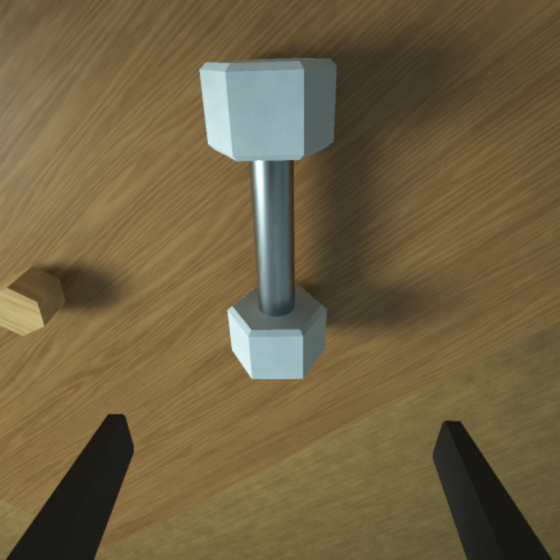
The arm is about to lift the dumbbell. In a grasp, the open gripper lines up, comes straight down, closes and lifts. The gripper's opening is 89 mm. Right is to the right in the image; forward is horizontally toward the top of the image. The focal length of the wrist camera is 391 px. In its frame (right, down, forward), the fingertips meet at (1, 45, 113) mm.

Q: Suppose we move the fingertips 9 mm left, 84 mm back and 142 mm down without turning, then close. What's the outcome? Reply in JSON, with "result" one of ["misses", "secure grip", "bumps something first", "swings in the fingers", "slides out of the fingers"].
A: {"result": "swings in the fingers"}

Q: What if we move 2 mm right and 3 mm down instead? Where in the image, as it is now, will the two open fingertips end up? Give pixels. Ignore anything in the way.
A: (139, 423) and (441, 429)

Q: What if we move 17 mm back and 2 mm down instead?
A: (142, 462) and (424, 468)
